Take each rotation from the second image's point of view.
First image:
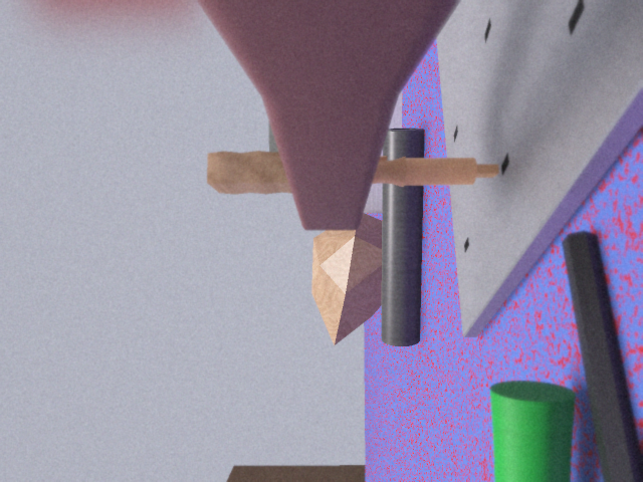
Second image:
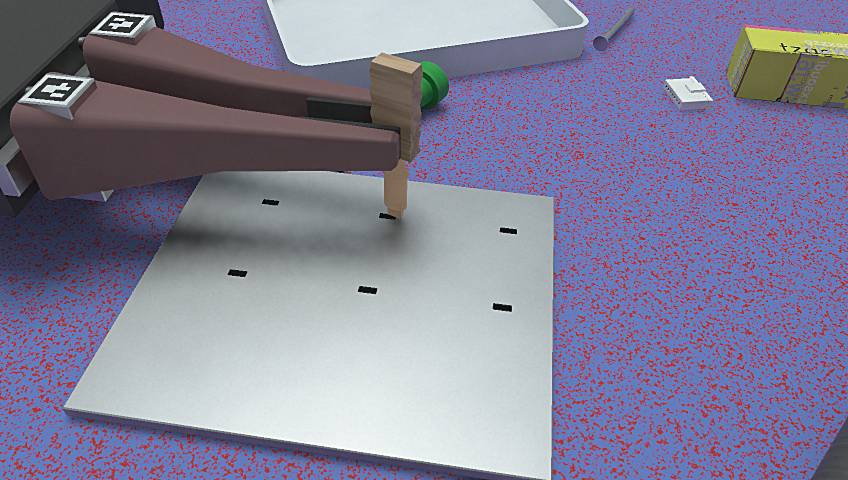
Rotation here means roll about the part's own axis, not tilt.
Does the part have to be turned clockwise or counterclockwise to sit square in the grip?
counterclockwise

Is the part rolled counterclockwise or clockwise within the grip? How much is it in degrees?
19 deg clockwise
